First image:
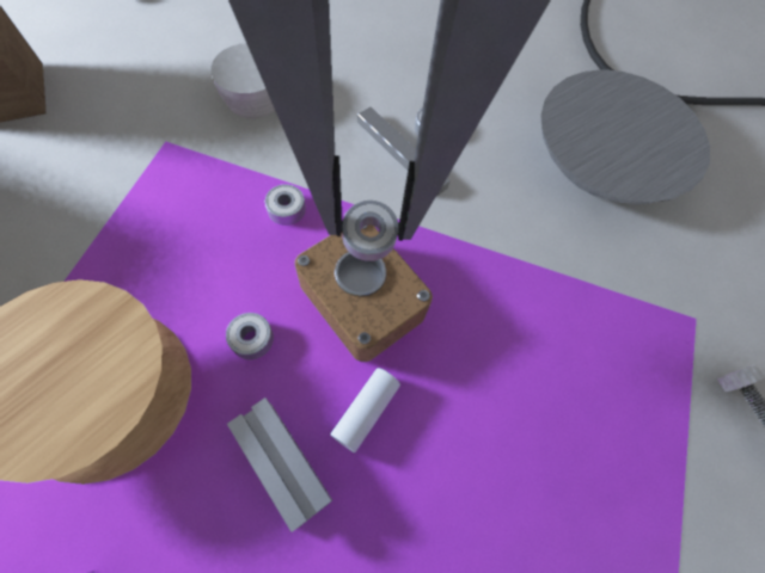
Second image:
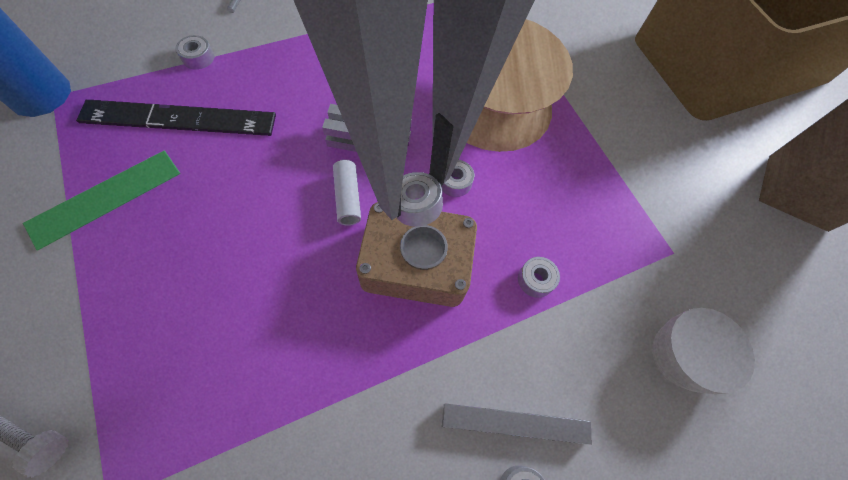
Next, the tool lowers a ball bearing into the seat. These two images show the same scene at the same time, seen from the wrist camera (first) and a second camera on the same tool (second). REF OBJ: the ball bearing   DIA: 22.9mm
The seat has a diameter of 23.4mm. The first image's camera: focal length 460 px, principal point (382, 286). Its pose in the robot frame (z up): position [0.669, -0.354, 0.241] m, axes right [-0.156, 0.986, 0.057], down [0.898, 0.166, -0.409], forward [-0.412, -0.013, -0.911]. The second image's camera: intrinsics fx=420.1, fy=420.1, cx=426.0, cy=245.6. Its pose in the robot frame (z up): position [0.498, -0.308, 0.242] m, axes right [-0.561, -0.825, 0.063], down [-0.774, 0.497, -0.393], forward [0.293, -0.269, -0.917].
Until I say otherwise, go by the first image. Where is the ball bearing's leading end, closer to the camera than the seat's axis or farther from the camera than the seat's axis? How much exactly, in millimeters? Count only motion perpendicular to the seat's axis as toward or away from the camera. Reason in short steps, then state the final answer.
The first image: bottom at (369, 234), seat at (360, 271)
The second image: bottom at (417, 205), seat at (424, 245)
Let g be the gap along the axis, d the offset away from the first image's camera, and s the offset to the right in the first image
s ≈ 3.4 mm
In the first image it looks 15.4 mm out along the axis: 0.44 g + 0.9 d - 0.01 s = 15.4
In the second image it looks 17.7 mm out along the axis: 0.4 g - 0.6 d - 0.7 s = 17.7
Solving: g = 43.8 mm, d = -4.3 mm
Final answer: 4.3 mm closer

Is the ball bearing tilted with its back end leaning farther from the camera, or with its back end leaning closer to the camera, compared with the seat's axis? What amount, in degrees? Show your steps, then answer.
If it were straight, the ball bearing would be seen about 31° from end-on
It's seen about 19° from end-on
Its back end leans 31 - 19 = 12° closer to the camera, so its bottom points farther from the camera
Final answer: 12° closer
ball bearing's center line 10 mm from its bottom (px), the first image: (370, 226)
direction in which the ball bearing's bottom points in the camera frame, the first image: [-0.06, 0.21, 0.98]
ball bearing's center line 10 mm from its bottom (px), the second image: (415, 192)
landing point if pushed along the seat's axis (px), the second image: (414, 244)
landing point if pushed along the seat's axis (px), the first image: (366, 279)

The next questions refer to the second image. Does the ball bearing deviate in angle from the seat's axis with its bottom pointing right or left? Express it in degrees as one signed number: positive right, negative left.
9

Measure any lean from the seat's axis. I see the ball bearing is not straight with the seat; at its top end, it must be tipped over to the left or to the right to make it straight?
It must be tipped to the right.
